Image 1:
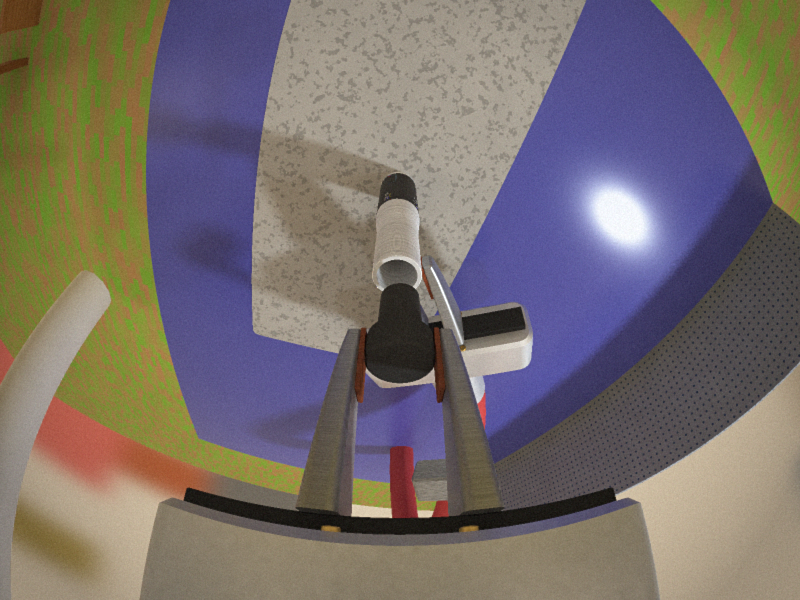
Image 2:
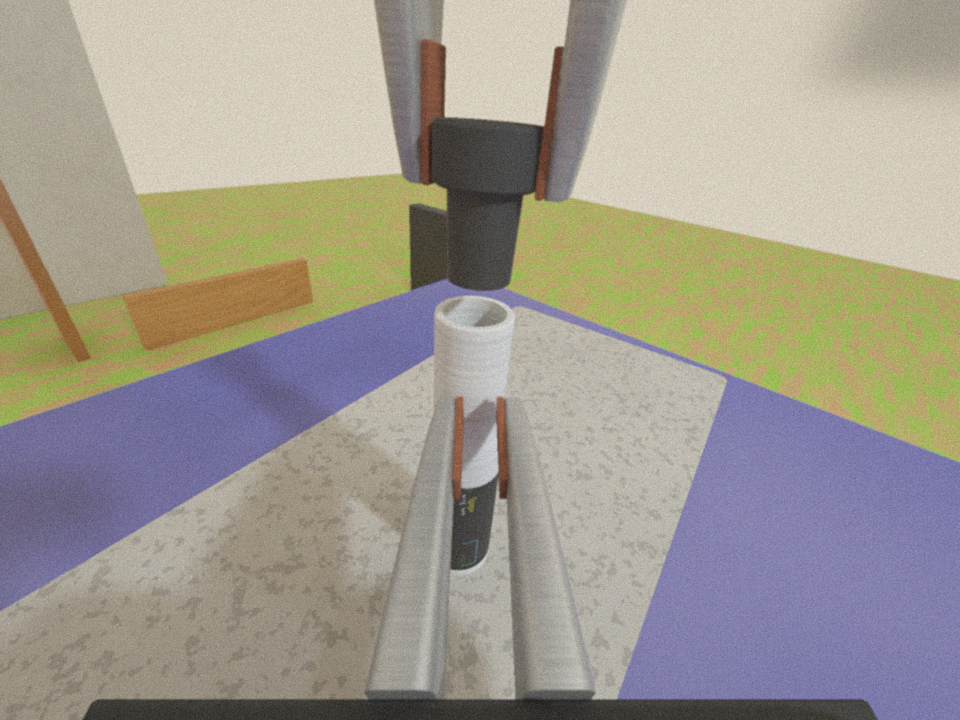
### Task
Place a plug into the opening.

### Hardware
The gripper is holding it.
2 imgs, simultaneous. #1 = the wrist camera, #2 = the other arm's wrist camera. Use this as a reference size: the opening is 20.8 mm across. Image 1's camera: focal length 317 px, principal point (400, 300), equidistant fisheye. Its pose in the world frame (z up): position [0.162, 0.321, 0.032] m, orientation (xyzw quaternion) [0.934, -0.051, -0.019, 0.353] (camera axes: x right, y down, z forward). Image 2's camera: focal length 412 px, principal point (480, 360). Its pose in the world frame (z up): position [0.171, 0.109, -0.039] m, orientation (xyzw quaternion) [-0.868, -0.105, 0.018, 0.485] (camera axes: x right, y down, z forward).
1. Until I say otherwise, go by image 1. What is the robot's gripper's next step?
Shift the plug 1.5 mm to the left and 3.5 mm nearer to the camera. Then push it straight in.
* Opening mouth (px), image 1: (397, 276)
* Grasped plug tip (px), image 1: (399, 298)
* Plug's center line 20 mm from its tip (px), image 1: (399, 328)
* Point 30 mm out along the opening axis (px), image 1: (396, 318)
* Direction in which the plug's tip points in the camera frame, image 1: [0.00, -0.66, 0.75]
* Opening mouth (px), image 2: (475, 311)
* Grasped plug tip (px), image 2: (478, 278)
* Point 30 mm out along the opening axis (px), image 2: (482, 213)
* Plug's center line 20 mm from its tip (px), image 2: (484, 207)
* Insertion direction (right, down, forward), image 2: [-0.07, 0.85, 0.53]
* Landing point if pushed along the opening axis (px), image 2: (476, 317)
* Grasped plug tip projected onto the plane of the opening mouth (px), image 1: (399, 282)
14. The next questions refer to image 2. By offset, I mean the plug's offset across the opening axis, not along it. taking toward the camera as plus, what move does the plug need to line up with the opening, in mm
-3.8 mm
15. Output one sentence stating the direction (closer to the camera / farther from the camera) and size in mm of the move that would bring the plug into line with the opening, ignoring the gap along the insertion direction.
Move it 3.8 mm farther from the camera.
